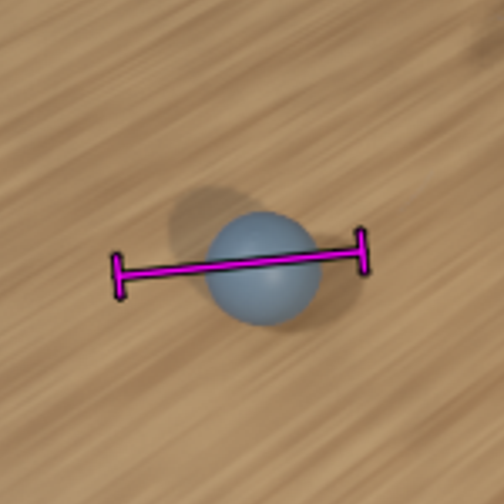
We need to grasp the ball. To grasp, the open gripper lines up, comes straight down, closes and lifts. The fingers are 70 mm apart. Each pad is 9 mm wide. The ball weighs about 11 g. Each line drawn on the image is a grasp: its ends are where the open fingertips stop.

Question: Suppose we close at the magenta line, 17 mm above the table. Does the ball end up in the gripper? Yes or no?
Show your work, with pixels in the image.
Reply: Open fingertips: (118, 276) and (362, 251)
Way in: clear.
The fingers overlap it by 16 mm from their tips.
Width at the pads: 32 mm
Once gripped, the pads press on it about 5° from head-on.
Weight: about 11 g
Center of mass: (263, 268), 2 mm horizontally from the middle of where it's gripped
The pads can hold that.
Answer: Yes
